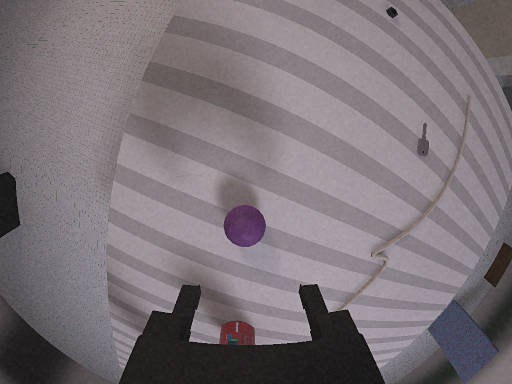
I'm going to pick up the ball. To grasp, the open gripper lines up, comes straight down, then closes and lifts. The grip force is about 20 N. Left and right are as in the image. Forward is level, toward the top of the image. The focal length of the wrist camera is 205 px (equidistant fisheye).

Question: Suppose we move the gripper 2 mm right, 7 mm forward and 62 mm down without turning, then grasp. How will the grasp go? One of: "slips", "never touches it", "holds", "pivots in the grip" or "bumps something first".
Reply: slips

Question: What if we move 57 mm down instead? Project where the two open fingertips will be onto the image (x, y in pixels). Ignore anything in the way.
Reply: (211, 249) and (287, 249)

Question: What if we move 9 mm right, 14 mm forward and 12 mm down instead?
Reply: (212, 265) and (309, 264)
